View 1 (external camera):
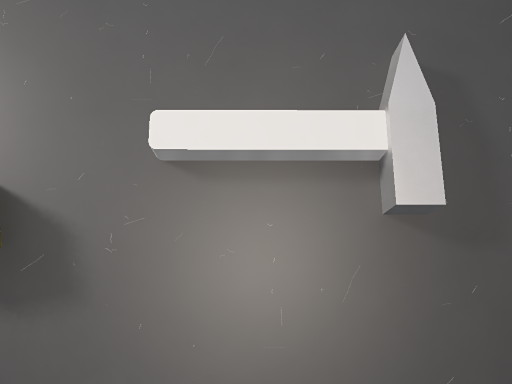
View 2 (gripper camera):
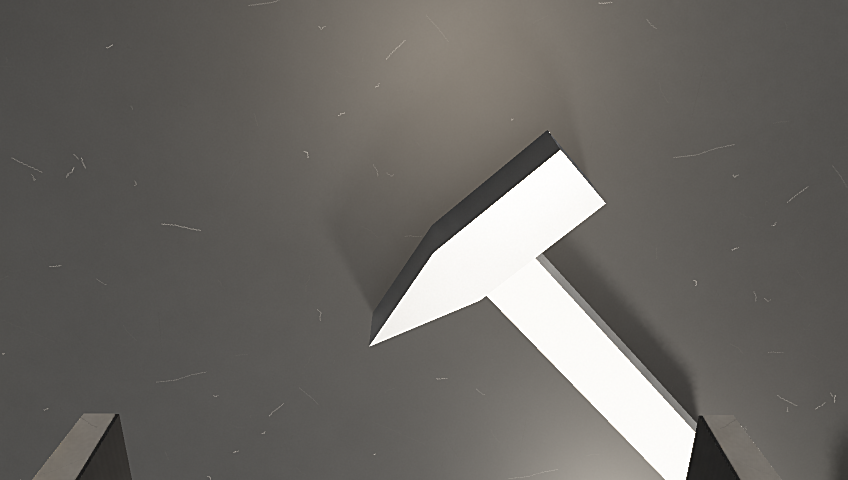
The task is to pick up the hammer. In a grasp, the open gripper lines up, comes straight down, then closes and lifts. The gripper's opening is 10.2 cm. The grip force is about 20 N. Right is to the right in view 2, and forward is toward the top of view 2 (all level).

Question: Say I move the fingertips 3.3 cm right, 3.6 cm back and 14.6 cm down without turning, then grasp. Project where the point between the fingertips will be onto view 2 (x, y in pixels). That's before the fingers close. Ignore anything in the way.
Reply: (497, 269)

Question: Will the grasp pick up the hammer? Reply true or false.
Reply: false

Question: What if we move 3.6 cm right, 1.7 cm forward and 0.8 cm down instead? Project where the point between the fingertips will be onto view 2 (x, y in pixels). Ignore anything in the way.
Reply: (610, 344)

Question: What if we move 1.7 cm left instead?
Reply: (314, 449)
